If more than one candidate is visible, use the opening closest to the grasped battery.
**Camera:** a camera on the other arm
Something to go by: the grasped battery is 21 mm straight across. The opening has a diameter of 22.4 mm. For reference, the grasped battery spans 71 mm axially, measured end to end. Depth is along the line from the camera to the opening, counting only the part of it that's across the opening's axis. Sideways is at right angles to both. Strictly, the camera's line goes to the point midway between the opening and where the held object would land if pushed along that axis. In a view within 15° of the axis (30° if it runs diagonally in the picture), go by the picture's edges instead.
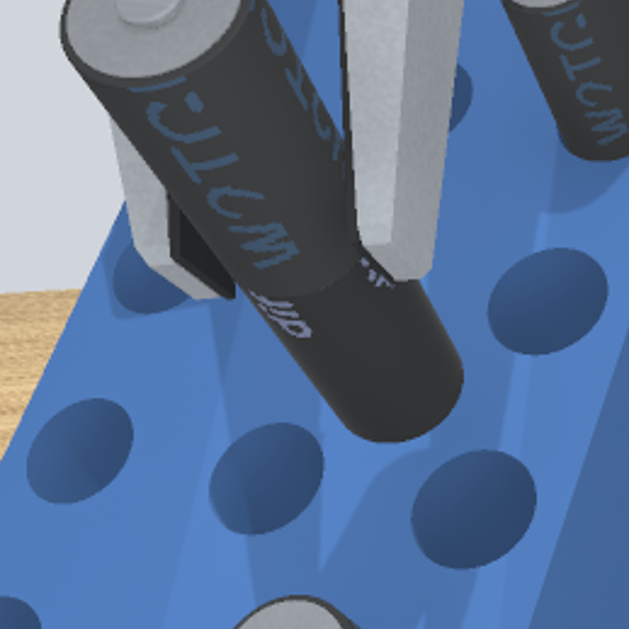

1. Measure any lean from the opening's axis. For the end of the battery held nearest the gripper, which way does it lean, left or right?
right
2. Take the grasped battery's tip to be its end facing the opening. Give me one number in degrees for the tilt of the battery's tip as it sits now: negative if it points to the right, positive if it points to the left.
+4.0°
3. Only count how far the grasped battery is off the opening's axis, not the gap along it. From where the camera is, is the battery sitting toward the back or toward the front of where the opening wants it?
back
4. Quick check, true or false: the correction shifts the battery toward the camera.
True
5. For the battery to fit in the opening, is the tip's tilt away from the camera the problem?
Yes
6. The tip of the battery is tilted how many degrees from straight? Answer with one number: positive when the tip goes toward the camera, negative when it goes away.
-5.0°
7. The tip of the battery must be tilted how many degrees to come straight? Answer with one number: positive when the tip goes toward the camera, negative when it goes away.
+5.0°
